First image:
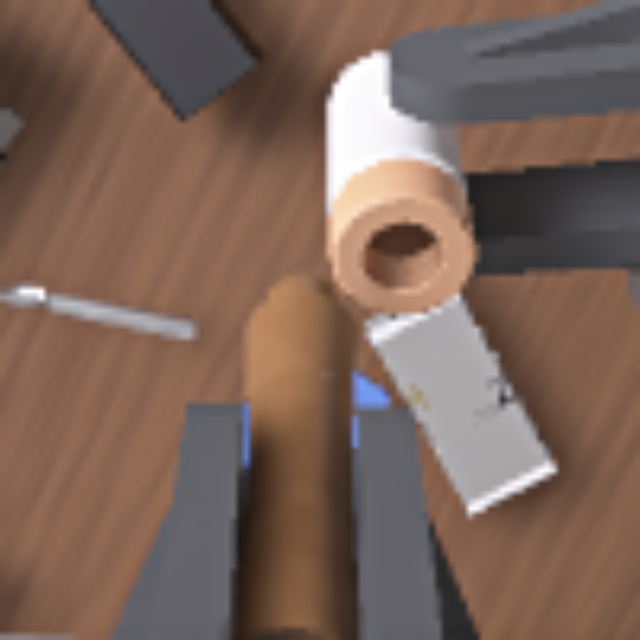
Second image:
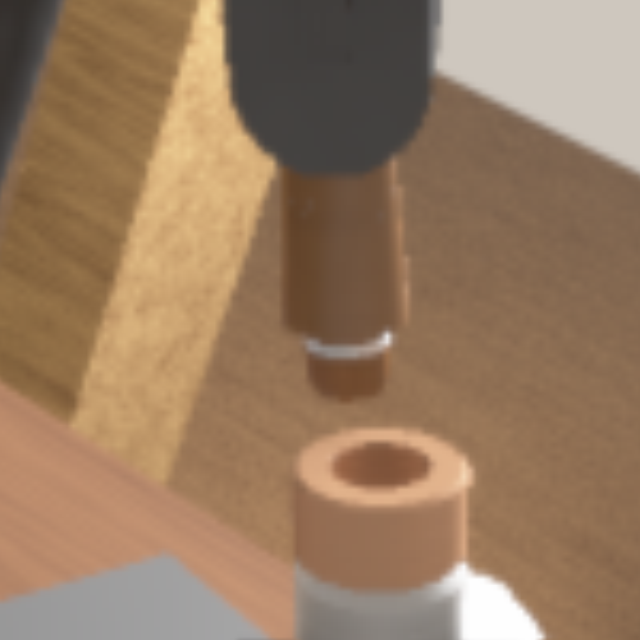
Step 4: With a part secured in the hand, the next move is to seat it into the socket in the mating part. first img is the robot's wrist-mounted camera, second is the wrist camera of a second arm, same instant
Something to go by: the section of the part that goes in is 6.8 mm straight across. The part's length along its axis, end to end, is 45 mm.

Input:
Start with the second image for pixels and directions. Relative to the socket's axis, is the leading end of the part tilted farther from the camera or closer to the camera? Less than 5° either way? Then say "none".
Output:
none

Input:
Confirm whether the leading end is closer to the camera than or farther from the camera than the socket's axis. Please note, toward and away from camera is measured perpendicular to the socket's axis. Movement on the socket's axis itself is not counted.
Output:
farther

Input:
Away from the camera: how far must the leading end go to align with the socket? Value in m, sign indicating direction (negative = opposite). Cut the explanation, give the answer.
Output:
-0.010
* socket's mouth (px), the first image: (403, 258)
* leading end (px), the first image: (303, 297)
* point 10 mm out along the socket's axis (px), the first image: (408, 319)
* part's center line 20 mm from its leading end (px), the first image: (300, 439)
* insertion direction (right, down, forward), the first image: [0.00, -0.49, 0.87]
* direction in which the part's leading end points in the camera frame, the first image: [0.00, -0.52, 0.86]
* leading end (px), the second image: (348, 387)
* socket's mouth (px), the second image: (380, 465)
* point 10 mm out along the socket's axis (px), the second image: (380, 344)
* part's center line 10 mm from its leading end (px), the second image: (344, 271)
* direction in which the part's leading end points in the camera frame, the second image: [0.03, 0.90, 0.43]
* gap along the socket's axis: 0.002 m
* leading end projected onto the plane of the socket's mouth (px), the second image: (349, 412)
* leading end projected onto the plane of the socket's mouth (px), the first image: (303, 284)
